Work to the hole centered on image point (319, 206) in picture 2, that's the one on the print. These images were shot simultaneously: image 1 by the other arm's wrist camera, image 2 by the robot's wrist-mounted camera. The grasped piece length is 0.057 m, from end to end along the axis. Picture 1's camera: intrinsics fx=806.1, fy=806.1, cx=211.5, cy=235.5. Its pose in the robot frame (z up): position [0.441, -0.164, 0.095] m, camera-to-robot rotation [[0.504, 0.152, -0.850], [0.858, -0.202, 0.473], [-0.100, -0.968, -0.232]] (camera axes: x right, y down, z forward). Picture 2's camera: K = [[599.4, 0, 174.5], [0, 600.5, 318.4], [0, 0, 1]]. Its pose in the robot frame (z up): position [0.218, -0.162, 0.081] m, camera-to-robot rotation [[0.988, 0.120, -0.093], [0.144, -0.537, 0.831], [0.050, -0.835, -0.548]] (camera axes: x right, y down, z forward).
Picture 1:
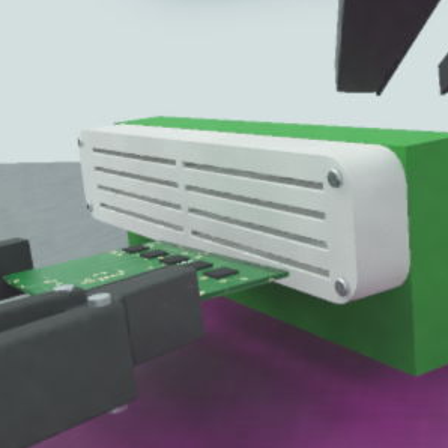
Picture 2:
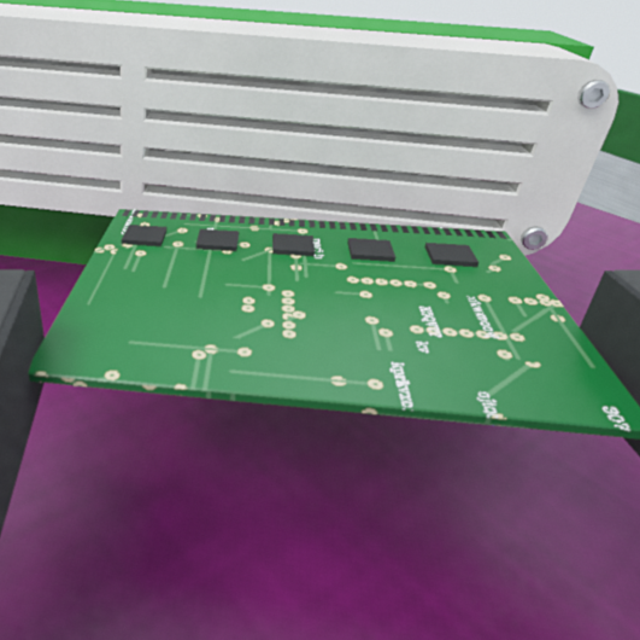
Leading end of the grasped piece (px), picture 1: (217, 255)
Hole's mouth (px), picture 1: (250, 251)
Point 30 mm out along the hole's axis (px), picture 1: (165, 272)
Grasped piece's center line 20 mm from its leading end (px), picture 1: (159, 270)
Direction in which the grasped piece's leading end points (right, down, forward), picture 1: [0.86, -0.20, 0.47]
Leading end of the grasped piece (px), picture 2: (304, 222)
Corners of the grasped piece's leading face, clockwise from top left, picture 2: (127, 208), (496, 230), (494, 237), (127, 215)
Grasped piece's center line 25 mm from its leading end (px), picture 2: (310, 282)
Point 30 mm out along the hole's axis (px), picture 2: (328, 271)
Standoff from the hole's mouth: 10 mm
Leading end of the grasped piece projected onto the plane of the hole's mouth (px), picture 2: (303, 204)
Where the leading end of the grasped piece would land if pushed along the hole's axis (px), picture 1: (244, 248)
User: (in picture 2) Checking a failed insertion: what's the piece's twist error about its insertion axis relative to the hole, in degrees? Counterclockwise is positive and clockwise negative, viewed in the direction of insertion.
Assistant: 3°
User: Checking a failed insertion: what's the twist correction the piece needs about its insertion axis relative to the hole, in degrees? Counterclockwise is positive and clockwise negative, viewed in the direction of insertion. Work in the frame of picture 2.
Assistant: -3°
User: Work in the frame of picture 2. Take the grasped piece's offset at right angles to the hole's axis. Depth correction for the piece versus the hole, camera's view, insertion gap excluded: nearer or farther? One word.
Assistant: farther
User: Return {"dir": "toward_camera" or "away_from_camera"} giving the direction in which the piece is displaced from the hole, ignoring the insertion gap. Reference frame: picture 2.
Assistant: {"dir": "toward_camera"}
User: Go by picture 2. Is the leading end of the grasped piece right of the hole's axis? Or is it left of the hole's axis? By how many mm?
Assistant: 3 mm left
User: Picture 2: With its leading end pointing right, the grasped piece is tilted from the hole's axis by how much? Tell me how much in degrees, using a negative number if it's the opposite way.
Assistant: 0
